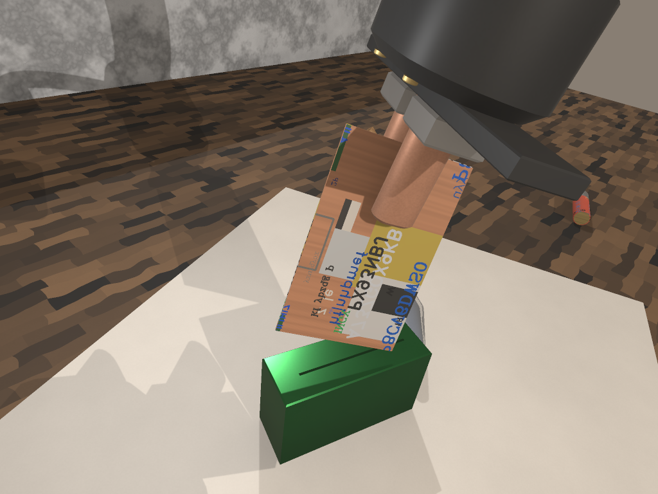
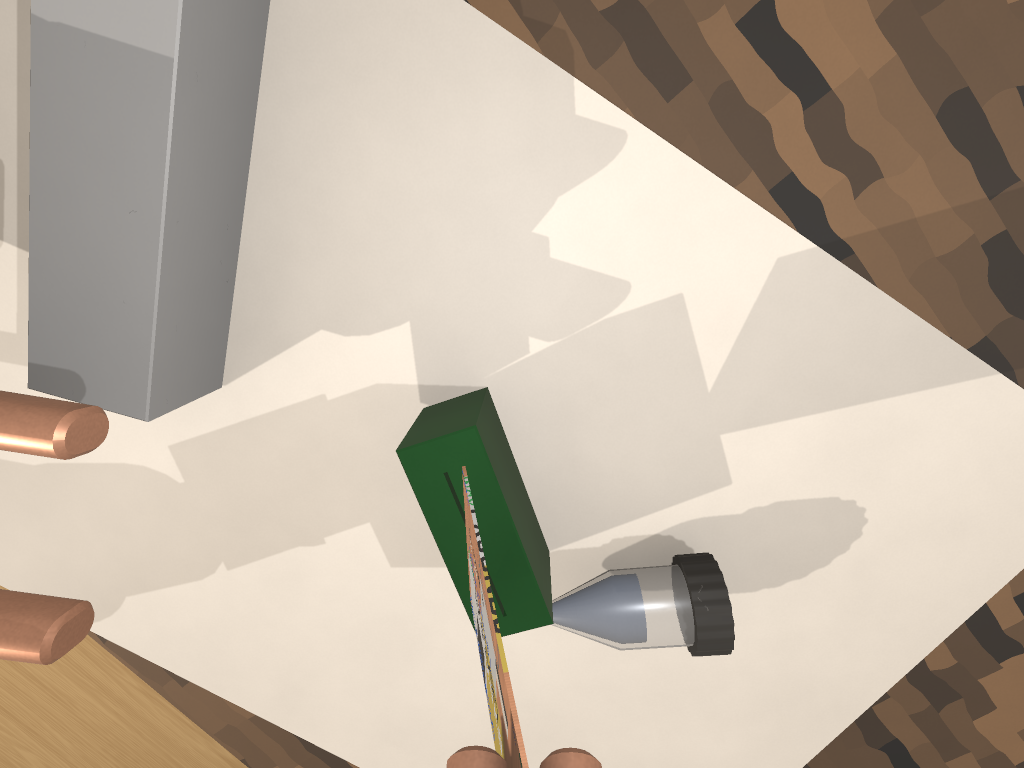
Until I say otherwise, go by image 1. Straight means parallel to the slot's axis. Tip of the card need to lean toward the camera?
No
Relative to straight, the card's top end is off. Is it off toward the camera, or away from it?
away
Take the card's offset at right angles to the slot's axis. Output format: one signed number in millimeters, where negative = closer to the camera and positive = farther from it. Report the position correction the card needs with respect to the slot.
4
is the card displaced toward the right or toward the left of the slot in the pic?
toward the left
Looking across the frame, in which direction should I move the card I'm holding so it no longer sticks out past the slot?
To the right.
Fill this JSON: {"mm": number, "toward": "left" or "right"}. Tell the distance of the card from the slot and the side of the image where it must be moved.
{"mm": 9, "toward": "right"}
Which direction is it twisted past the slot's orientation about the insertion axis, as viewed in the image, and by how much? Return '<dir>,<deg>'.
clockwise,18
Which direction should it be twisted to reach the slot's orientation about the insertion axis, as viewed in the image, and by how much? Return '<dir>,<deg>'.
counterclockwise,18
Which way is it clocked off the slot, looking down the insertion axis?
Clockwise
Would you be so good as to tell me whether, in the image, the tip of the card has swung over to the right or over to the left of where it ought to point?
It has swung 10° over to the left.
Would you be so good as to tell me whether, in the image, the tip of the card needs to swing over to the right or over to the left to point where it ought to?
It needs to swing 10° over to the right.
